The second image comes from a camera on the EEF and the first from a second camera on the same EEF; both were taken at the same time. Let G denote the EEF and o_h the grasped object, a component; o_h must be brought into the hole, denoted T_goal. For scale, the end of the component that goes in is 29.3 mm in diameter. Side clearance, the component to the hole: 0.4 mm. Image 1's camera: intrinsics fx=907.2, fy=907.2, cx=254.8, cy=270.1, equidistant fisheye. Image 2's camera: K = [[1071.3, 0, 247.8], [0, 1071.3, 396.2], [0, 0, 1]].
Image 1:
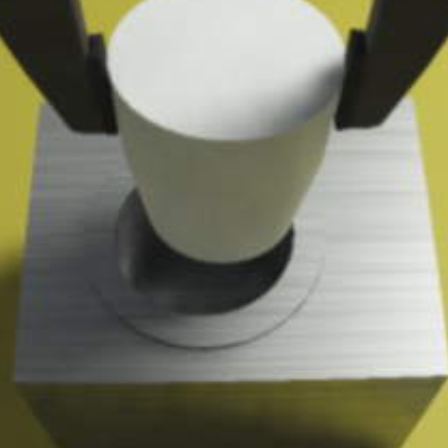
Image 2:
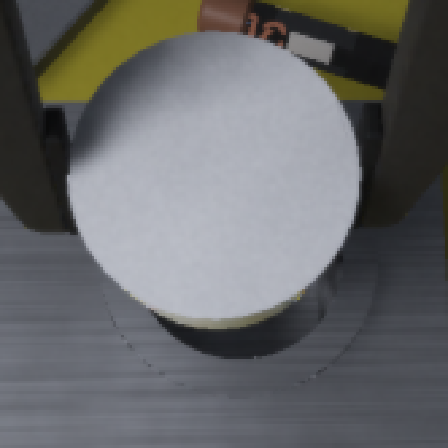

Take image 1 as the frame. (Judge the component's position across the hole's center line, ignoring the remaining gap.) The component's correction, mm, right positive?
-3 mm

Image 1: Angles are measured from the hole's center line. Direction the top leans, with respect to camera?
Away from the camera.

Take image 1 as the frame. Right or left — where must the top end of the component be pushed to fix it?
It must be pushed to the left.

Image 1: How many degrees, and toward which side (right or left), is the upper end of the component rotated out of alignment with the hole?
2° to the right

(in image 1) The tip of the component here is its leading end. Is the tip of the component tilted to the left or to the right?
The tip is tilted to the left.
